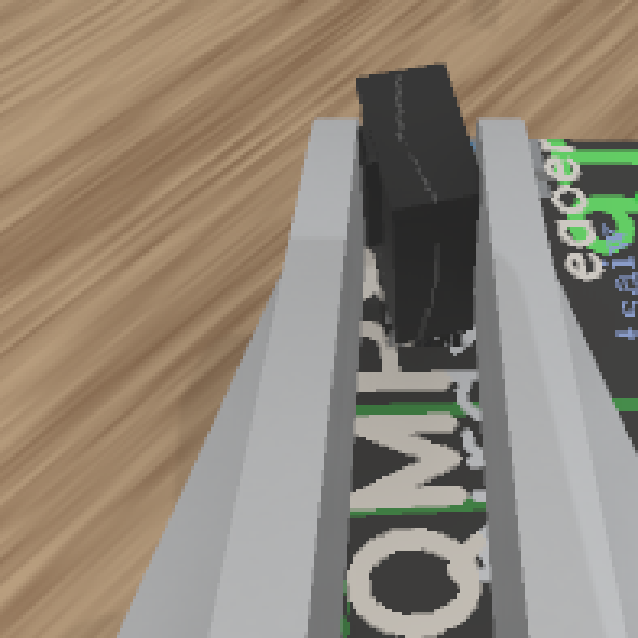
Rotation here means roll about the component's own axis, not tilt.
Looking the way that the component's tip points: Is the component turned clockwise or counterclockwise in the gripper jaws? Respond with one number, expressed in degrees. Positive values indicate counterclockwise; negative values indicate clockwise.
13
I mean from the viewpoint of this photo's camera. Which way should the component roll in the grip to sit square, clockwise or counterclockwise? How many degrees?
13° clockwise
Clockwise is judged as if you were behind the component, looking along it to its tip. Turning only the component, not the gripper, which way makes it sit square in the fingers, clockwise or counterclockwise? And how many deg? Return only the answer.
13° clockwise
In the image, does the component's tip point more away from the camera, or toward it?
Away
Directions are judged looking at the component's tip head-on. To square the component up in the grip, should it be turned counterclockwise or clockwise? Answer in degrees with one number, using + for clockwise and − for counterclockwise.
-13
